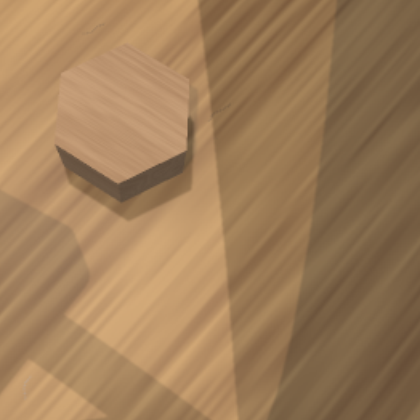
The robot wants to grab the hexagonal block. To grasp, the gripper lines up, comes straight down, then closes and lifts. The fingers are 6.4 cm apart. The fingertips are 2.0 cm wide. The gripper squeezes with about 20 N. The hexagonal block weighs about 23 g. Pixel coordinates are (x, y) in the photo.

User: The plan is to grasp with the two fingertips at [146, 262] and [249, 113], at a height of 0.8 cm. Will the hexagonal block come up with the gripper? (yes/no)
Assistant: no
